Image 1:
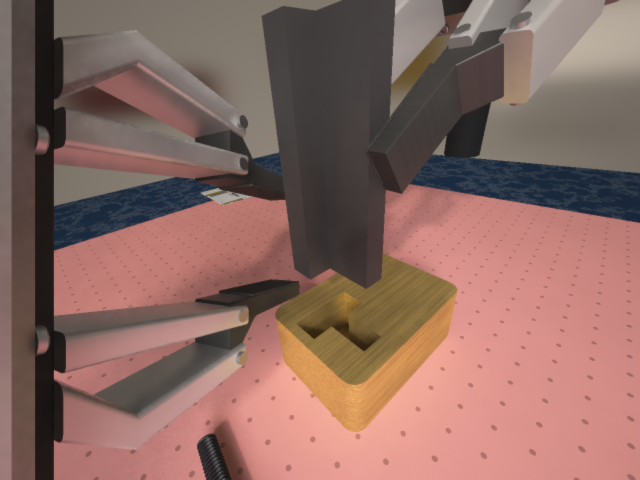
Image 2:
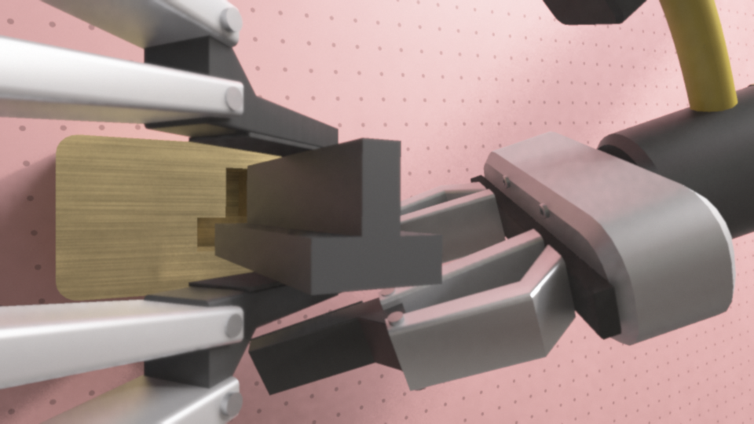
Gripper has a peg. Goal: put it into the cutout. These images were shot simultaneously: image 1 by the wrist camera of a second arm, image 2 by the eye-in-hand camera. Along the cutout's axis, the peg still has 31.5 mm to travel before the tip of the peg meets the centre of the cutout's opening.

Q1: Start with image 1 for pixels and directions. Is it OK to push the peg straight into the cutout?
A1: Yes. It's lined up and straight, so push it straight in.
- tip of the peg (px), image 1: (345, 268)
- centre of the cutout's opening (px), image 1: (345, 323)
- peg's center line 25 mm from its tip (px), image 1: (343, 214)
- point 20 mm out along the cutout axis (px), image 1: (344, 290)
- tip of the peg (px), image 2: (259, 210)
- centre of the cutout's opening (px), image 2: (240, 209)
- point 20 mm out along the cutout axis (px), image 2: (253, 209)
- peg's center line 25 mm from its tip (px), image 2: (283, 210)
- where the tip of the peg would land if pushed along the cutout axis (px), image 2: (237, 209)
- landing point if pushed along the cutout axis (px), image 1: (346, 322)

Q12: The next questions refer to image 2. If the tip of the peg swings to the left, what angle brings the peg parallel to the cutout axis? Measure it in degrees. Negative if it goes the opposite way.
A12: 0
